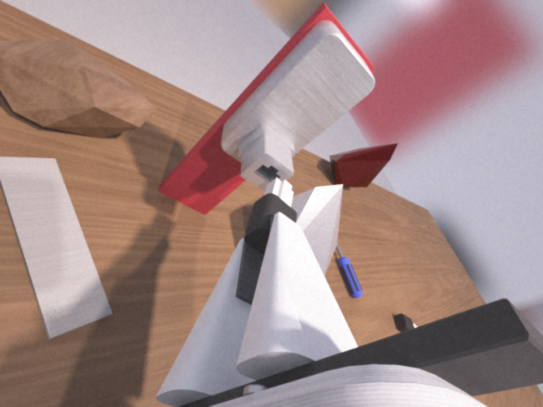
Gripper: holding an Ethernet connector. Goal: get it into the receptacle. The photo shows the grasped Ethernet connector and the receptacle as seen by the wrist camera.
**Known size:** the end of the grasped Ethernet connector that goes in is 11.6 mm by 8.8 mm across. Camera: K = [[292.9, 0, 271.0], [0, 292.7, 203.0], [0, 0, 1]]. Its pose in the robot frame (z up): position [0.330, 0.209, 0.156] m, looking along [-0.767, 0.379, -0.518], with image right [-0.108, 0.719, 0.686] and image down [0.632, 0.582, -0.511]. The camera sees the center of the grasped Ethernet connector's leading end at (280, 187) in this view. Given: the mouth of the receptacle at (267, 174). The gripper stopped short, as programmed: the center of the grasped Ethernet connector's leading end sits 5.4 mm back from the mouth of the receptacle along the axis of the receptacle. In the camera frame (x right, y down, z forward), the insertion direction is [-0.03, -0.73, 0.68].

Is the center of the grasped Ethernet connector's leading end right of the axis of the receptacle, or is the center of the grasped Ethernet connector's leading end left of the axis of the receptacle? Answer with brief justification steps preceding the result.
Tip at (280, 187), receptacle at (267, 174)
Gap along the axis ≈ 5.4 mm
Pushed straight in, it lands at (279, 180)
Its miss has a component of 12.3 px right
Scale that way ≈ 2.01 px/mm
Offset = 12.3 / 2.01 = 6.1 mm
Answer: Right
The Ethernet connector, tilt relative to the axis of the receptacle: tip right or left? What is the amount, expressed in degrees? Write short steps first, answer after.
Tip at (280, 187)
30 mm back along its center line: (269, 234)
If it were straight, that would be at (284, 237)
The difference has a component of 14.6 px left
At about 2.39 px/mm, that's 14.6 / 2.39 = 6.1 mm
Its back end leans asin(6.1 / 30) = 12° that way, so its tip points right
Answer: Right, 12°
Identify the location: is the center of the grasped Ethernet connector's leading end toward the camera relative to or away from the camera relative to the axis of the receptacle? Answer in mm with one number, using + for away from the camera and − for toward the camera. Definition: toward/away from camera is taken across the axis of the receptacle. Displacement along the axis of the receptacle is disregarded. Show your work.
Tip at (280, 187), receptacle at (267, 174)
Gap along the axis ≈ 5.4 mm
Pushed straight in, it lands at (279, 180)
Its miss has a component of 6.5 px away from the camera
Scale that way ≈ 1.5 px/mm
Offset = 6.5 / 1.5 = 4.3 mm
Answer: 4.3
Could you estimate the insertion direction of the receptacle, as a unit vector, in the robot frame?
[-0.98, -0.19, 0.00]
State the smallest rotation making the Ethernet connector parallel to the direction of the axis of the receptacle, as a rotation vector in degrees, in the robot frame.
[1, -6, 11]
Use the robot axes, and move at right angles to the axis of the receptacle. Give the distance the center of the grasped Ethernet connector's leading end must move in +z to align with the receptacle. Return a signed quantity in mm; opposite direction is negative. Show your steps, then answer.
Move right ≈ -6.1 mm, along [-0.13, 0.68, 0.72]
Move away from the camera ≈ -4.3 mm, along [-0.14, 0.71, -0.69]
z: -6.1 × 0.72 + -4.3 × -0.69 = -1.4 mm
Answer: -1.4
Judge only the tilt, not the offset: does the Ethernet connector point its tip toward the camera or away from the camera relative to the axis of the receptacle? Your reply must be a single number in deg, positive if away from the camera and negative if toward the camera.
4
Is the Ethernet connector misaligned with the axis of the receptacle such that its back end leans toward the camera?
Yes
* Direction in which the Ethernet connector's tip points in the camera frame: [0.18, -0.68, 0.71]
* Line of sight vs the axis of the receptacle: 42°
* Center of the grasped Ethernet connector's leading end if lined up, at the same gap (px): (267, 182)
